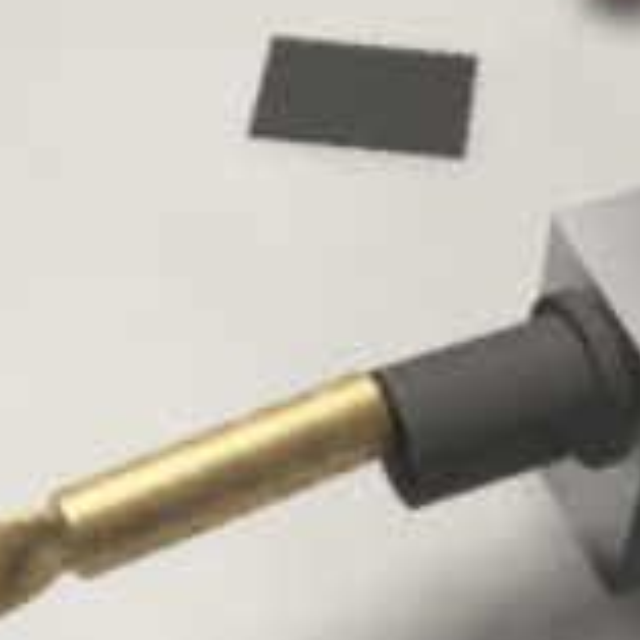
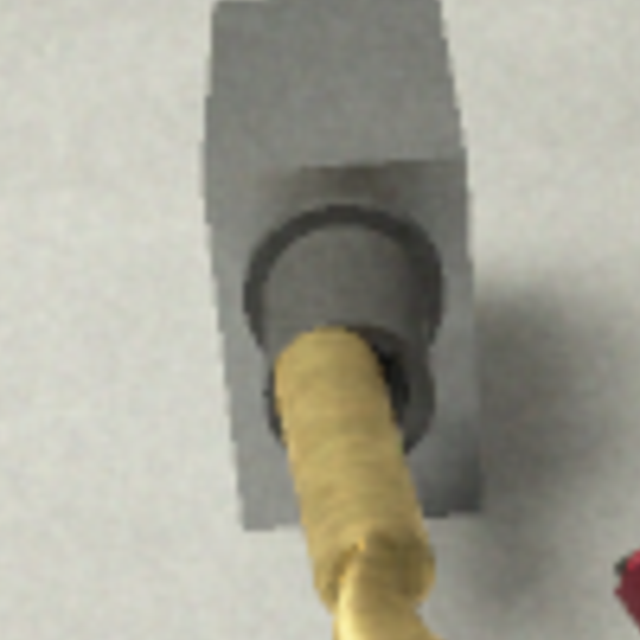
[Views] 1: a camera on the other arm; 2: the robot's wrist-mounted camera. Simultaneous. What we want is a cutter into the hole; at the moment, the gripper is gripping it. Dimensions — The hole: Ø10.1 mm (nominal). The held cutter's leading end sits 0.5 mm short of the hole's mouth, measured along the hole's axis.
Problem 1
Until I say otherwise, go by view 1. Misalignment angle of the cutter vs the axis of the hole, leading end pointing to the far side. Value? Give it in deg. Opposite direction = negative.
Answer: +3
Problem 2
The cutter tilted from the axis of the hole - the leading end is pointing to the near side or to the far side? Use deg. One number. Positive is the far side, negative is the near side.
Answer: +3
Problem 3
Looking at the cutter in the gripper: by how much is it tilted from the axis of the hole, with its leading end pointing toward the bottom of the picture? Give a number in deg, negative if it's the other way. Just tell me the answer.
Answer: -4
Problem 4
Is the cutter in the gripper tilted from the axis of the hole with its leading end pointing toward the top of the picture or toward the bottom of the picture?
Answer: up
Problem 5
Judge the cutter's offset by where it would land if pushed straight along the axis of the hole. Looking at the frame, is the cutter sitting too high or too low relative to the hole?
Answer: Too high
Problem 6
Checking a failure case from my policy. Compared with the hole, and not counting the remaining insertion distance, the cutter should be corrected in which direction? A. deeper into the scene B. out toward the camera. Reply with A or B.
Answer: A
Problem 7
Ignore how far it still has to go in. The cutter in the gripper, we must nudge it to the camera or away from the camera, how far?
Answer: Away from the camera, 1.5 mm.
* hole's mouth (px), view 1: (391, 440)
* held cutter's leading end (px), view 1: (380, 409)
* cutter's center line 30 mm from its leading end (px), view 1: (94, 526)
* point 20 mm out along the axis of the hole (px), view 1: (198, 502)
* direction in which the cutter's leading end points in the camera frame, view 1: [0.89, -0.37, 0.28]
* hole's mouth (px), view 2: (349, 400)
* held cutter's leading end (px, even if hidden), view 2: (325, 372)
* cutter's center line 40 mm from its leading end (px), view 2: (389, 632)
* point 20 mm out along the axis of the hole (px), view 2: (356, 522)
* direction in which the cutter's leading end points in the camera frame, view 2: [-0.14, -0.56, 0.81]
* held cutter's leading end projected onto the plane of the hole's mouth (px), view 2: (325, 369)
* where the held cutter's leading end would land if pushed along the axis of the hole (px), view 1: (384, 408)
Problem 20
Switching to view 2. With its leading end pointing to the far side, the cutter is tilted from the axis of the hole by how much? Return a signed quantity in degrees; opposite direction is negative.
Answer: 0
